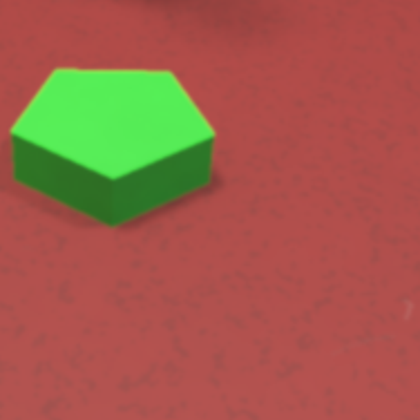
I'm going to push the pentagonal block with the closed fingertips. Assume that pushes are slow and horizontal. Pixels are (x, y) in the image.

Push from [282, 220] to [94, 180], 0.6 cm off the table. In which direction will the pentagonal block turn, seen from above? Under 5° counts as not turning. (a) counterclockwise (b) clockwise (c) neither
b
